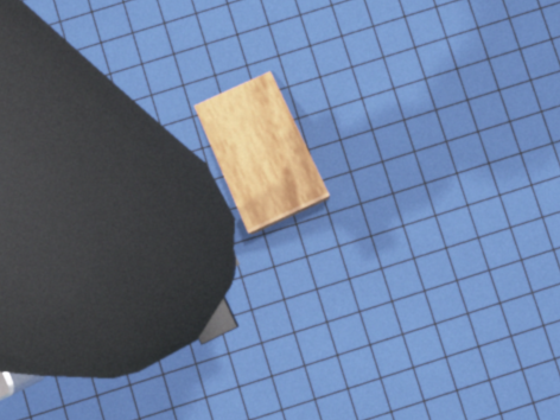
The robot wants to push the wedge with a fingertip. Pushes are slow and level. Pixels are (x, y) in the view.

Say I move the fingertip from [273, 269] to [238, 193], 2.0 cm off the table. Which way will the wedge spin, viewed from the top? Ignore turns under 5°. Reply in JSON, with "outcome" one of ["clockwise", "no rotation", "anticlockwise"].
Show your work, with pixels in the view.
In the view, it goes mostly up.
The center of mass is at [268, 168].
The push's line passes left of the center of mass.
Pushing up, left of the center of mass, turns it clockwise.
Answer: {"outcome": "clockwise"}
